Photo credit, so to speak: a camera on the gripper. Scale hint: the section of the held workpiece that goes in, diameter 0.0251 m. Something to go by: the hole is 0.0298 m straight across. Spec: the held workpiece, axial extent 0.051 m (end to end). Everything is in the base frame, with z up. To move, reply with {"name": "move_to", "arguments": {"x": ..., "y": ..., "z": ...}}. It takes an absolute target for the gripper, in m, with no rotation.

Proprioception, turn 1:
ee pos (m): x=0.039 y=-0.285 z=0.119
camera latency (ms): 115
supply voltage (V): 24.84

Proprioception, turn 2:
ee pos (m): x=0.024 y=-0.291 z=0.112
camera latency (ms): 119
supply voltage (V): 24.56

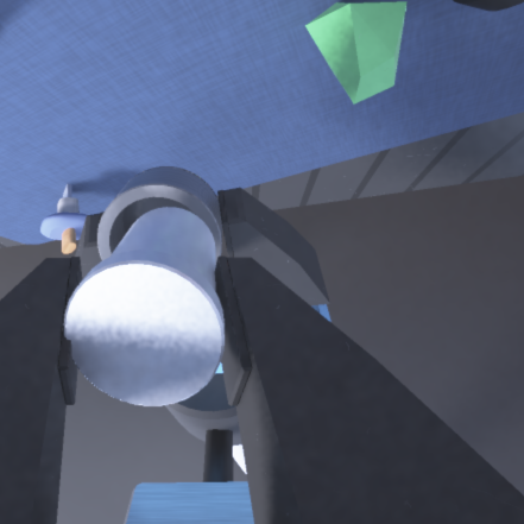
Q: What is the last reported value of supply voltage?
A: 24.56 V
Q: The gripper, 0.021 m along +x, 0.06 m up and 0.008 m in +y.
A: {"name": "move_to", "arguments": {"x": 0.045, "y": -0.283, "z": 0.172}}
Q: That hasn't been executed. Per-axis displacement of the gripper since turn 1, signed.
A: x=-0.015 y=-0.006 z=-0.007
